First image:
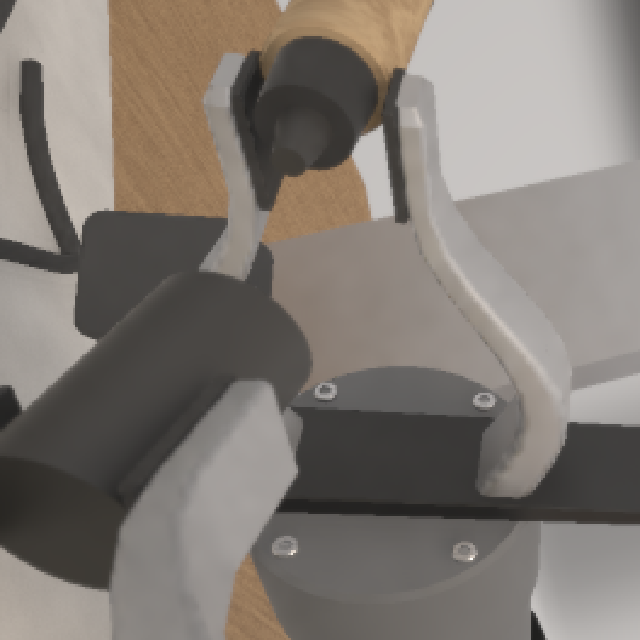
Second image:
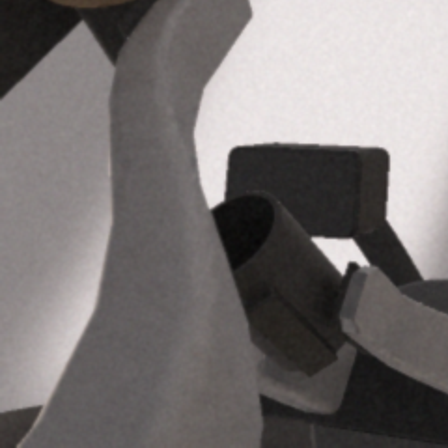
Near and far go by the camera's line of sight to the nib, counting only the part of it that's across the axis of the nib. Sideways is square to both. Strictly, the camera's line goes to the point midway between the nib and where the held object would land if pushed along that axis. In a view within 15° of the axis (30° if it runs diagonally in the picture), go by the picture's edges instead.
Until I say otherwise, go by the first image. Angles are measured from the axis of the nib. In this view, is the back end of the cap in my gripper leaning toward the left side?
Yes
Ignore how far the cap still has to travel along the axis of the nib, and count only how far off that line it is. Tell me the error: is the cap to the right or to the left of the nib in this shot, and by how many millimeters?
To the right, 3 millimeters
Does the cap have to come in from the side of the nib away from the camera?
Yes
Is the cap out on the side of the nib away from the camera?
Yes
